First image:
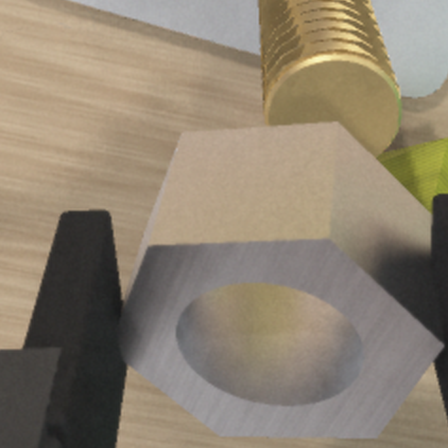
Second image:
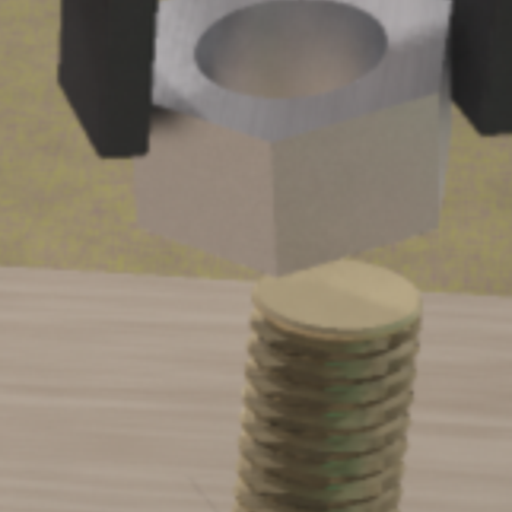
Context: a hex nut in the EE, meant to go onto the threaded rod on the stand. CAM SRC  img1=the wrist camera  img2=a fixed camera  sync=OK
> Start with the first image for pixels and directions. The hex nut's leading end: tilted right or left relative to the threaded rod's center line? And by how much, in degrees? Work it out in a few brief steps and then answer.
Leading end at [285, 224]
10 mm back along its center line: [276, 292]
If it were straight, that would be at [289, 284]
The difference has a component of 14.5 px left
At about 8.79 px/mm, that's 14.5 / 8.79 = 1.6 mm
Its rear end leans asin(1.6 / 10) = 9° that way, so its leading end points right
Final answer: right, 9 deg
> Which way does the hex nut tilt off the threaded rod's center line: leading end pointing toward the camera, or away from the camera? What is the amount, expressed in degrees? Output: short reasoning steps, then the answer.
Leading end at [285, 224]
10 mm back along its center line: [276, 292]
If it were straight, that would be at [289, 284]
The difference has a component of 8.1 px away from the camera
At about 6.89 px/mm, that's 8.1 / 6.89 = 1.2 mm
Its rear end leans asin(1.2 / 10) = 7° that way, so its leading end points toward the camera
Final answer: toward, 7 deg
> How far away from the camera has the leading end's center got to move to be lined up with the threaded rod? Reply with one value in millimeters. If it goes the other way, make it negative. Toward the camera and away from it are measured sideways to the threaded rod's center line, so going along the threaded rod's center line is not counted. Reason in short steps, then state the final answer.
The first image: leading end at [285, 224], threaded rod at [333, 117]
The second image: leading end at [295, 182], threaded rod at [337, 293]
Let g be the gap along the axis, d the offset away from the first image's camera, and s the offset to the right in the first image
s ≈ -8.0 mm
In the first image it looks 11.8 mm out along the axis: 0.56 g + 0.83 d + 0.05 s = 11.8
In the second image it looks 11.6 mm out along the axis: 0.9 g - 0.4 d + 0.17 s = 11.6
Solving: g = 16.1 mm, d = 3.8 mm
Final answer: -3.8
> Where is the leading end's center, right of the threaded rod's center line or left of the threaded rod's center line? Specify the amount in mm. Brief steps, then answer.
Leading end at [285, 224], threaded rod at [333, 117]
Gap along the axis ≈ 16.1 mm
Pushed straight on, it lands at [279, 147]
Its miss has a component of 57.1 px left
Scale that way ≈ 7.16 px/mm
Offset = 57.1 / 7.16 = 8.0 mm
Final answer: left, 8.0 mm
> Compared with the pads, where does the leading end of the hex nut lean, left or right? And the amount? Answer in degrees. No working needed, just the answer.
right, 9 deg
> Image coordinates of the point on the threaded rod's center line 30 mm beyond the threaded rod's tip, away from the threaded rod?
[361, 274]
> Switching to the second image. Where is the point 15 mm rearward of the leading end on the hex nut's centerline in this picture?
[291, 63]
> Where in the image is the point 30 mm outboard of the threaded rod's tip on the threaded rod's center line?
[364, 42]
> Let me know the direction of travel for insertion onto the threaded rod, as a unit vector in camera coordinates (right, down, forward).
[0.01, 0.84, 0.55]
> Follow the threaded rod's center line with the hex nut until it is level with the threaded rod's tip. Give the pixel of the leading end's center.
[283, 315]
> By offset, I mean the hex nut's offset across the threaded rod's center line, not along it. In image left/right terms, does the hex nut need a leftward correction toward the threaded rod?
No
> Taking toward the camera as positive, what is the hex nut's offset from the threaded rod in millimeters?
6.7 mm
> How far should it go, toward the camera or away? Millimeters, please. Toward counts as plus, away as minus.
-6.7 mm
